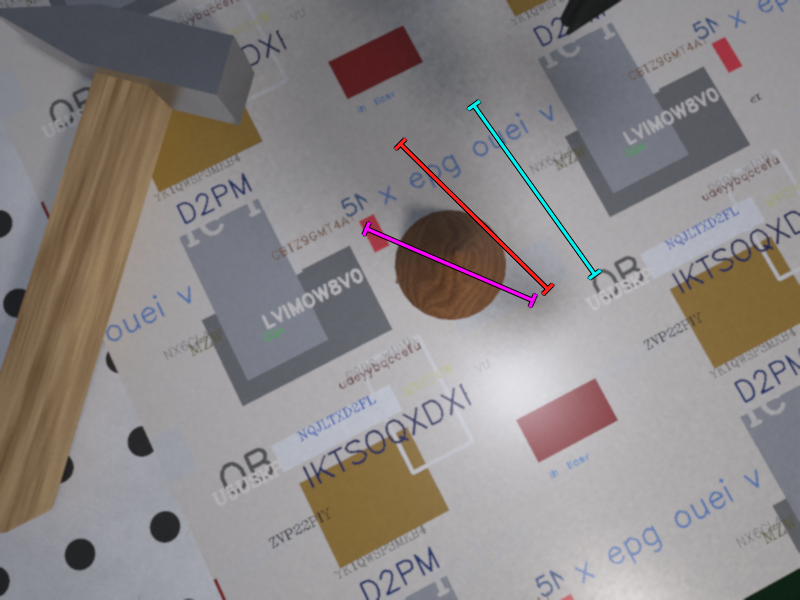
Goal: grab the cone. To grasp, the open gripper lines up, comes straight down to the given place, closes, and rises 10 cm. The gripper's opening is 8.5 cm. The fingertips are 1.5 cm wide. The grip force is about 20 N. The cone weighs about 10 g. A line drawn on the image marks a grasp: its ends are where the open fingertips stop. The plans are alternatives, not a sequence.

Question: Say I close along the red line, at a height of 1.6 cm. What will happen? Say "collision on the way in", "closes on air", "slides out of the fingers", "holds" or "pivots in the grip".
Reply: closes on air

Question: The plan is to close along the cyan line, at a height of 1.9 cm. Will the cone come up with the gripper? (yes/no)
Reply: no
